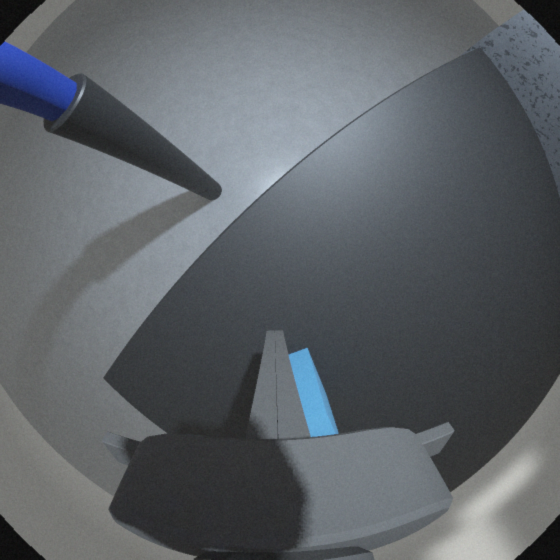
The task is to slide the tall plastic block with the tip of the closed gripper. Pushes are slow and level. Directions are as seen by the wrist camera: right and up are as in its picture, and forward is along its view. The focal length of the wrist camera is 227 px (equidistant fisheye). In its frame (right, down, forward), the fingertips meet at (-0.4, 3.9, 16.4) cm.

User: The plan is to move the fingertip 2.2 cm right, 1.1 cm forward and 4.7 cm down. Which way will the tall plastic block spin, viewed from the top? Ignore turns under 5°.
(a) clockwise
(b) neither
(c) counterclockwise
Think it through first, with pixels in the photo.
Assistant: The push goes from (274, 332) to (302, 383).
In the photo, it goes mostly down.
The center of mass is at (314, 404).
The push's line passes through the center of mass.
Pushing down, through the center of mass, slides it with almost no turn.
Answer: b

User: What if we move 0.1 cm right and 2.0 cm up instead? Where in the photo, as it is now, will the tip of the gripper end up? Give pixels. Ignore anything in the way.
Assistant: (276, 305)

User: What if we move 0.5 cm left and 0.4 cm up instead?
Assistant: (268, 327)

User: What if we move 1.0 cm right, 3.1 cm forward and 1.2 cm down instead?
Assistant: (287, 337)
